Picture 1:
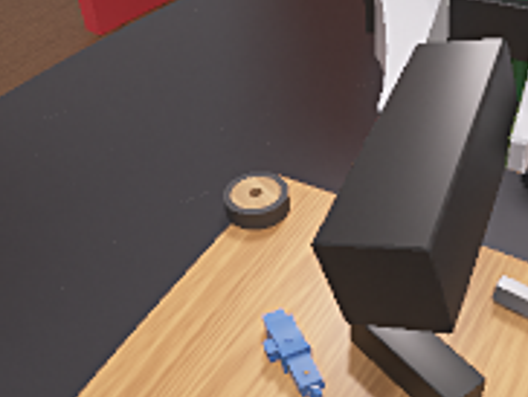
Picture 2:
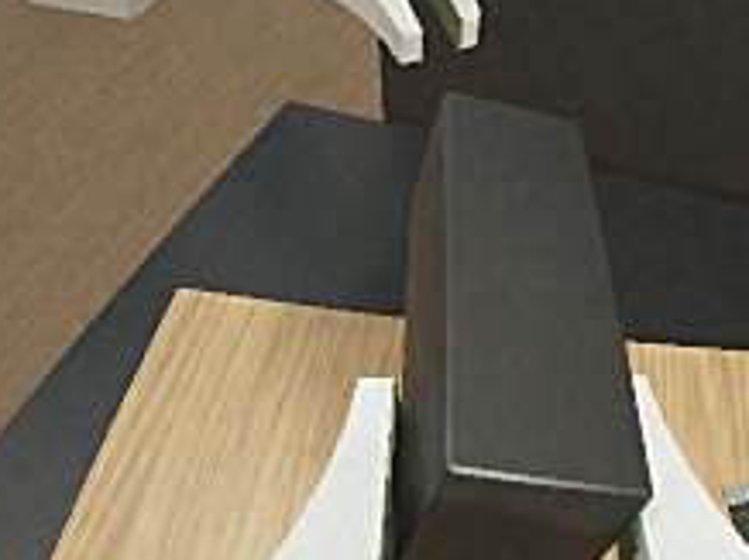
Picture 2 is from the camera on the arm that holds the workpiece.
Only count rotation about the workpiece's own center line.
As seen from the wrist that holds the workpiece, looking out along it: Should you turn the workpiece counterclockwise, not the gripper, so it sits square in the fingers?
yes

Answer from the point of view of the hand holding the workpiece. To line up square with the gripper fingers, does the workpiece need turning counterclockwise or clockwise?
counterclockwise

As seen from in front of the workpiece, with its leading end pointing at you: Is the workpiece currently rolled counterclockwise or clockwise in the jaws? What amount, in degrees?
counterclockwise, 15°
